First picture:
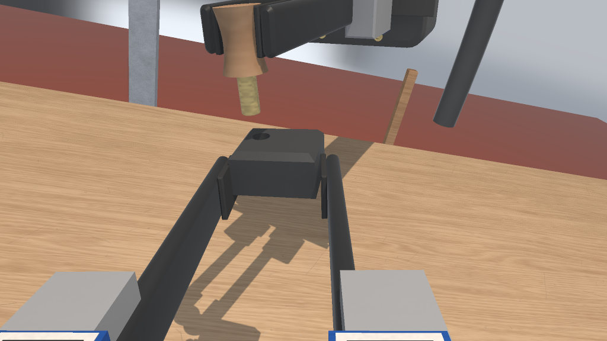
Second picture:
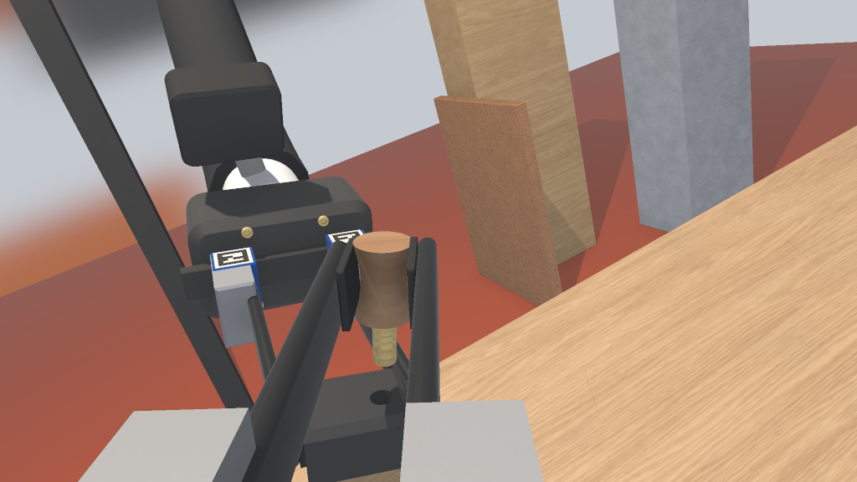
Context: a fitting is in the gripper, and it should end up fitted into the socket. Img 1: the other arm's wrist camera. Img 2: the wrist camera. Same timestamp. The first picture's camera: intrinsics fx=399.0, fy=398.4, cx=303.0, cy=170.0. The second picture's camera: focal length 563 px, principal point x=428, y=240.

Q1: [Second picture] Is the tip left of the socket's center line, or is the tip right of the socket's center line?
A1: right
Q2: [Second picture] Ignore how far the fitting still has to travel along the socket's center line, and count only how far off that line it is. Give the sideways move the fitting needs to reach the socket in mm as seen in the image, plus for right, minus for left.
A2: -1 mm
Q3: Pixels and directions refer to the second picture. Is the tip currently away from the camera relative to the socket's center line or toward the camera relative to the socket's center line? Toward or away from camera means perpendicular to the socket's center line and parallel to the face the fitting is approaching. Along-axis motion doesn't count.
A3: away
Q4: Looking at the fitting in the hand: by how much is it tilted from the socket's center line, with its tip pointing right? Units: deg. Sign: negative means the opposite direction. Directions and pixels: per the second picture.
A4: -2
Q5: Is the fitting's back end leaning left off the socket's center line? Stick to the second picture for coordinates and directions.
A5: no
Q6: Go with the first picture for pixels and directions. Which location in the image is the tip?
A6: x=251, y=112
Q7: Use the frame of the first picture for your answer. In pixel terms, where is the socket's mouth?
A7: x=261, y=136
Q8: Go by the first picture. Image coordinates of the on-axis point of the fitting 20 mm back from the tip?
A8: x=243, y=55
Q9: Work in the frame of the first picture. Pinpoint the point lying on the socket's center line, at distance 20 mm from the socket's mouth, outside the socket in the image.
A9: x=255, y=83
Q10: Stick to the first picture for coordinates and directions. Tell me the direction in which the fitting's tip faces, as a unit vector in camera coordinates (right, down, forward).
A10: [0.07, 0.90, 0.43]
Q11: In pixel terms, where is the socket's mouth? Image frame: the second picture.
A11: x=381, y=397
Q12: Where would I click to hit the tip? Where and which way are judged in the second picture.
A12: x=384, y=360
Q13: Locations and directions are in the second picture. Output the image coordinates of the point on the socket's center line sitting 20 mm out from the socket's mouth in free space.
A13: x=377, y=335
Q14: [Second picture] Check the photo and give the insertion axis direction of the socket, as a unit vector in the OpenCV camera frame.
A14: [0.02, 0.94, 0.35]
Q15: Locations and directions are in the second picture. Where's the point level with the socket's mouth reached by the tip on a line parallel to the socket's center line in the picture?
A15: x=386, y=390
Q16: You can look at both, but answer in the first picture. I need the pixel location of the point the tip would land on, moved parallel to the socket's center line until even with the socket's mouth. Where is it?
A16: x=254, y=139
